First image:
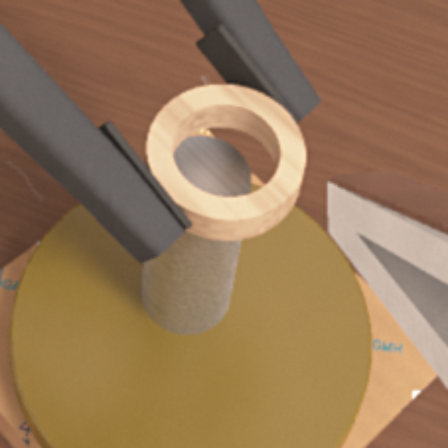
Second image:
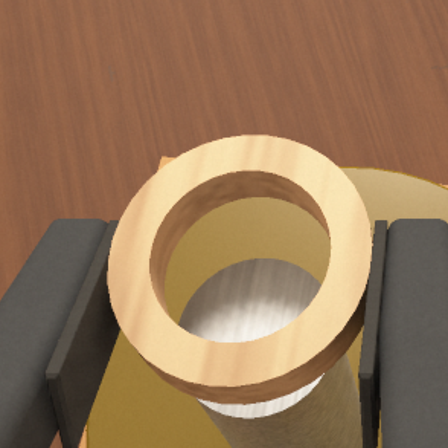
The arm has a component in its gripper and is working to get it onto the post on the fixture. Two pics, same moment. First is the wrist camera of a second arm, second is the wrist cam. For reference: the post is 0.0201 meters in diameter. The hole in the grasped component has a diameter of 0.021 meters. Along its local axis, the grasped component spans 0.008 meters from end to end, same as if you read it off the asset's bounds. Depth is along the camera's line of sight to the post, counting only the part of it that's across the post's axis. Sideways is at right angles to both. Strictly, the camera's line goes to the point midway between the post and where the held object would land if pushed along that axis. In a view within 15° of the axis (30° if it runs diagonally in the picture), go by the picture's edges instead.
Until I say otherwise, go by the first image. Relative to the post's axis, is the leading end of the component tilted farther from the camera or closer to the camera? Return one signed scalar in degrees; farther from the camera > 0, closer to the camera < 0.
0
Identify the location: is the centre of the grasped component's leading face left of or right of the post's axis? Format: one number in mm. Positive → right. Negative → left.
3.9
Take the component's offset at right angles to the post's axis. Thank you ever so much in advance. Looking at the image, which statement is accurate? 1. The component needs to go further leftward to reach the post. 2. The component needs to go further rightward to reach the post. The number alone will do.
1
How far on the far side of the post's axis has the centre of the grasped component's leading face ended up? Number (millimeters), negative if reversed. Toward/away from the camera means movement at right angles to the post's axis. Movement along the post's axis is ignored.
-2.7
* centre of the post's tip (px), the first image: (202, 177)
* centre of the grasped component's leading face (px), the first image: (223, 171)
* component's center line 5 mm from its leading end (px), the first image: (225, 157)
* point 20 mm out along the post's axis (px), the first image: (210, 120)
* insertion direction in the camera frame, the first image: [-0.08, 0.68, 0.73]
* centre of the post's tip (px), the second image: (256, 334)
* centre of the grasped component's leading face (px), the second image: (251, 276)
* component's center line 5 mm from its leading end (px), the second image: (244, 261)
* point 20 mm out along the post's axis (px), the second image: (228, 277)
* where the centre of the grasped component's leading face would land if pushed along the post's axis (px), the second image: (260, 297)
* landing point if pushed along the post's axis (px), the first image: (219, 192)
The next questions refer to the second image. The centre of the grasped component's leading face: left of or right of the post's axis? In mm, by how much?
right, 2.4 mm
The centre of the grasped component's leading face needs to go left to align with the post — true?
yes
